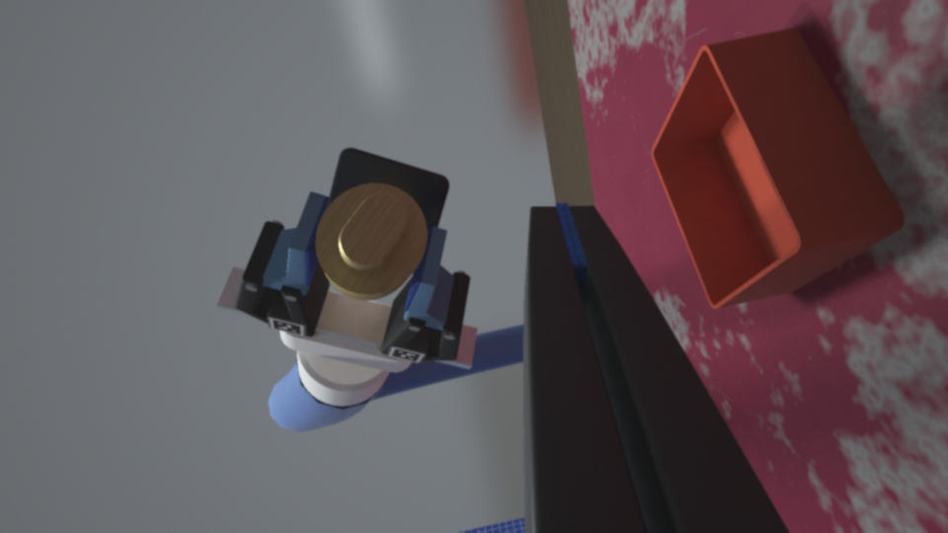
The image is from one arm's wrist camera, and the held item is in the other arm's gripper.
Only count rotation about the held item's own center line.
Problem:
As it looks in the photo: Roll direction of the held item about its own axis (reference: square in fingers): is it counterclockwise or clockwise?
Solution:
clockwise
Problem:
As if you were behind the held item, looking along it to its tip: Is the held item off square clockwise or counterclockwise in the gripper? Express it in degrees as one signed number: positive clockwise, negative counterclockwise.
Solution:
-20
